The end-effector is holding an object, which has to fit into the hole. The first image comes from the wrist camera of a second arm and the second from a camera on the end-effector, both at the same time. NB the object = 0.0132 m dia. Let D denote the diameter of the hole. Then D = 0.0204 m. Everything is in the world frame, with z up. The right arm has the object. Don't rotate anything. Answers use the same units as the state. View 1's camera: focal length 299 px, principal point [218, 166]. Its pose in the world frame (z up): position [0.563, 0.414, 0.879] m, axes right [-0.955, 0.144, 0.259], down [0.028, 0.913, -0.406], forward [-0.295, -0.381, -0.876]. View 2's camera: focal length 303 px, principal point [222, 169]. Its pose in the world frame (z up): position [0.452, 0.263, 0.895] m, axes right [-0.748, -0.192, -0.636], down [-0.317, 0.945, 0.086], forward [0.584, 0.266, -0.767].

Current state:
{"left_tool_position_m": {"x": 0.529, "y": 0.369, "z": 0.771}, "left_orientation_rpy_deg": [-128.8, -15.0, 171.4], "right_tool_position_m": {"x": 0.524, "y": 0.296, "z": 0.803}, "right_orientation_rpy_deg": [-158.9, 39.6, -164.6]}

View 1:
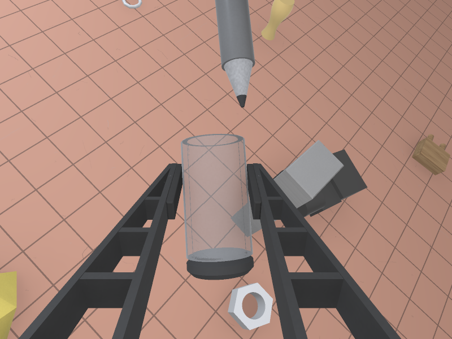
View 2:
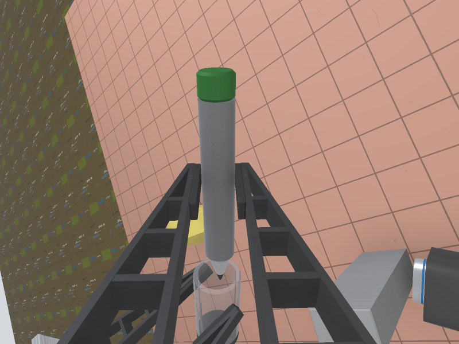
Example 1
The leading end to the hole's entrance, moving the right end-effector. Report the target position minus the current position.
{"x": 0.010, "y": 0.008, "z": -0.012}
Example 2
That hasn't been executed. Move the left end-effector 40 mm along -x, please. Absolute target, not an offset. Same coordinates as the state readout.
{"x": 0.489, "y": 0.369, "z": 0.771}
